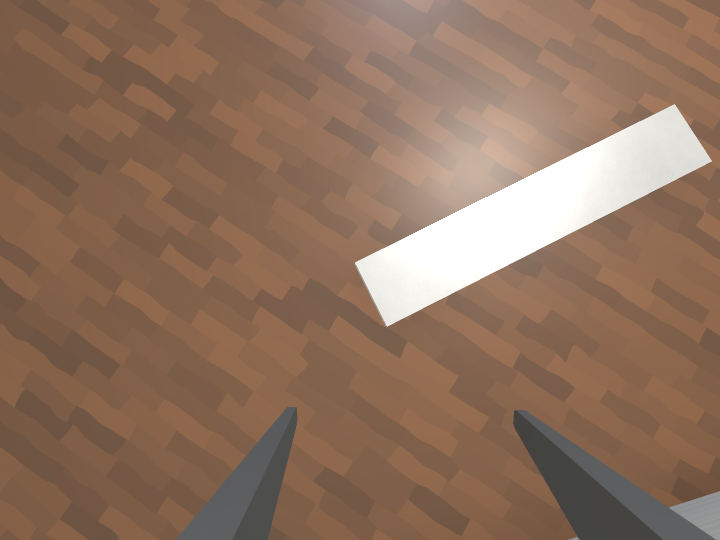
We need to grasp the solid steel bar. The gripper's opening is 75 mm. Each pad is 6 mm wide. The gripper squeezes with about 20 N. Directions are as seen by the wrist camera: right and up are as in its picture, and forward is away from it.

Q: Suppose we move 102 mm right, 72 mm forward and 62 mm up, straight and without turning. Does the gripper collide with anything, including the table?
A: No

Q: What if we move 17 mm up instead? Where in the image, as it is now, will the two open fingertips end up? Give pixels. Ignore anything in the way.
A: [297, 364] and [513, 367]

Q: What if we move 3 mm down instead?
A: [297, 422] and [513, 425]
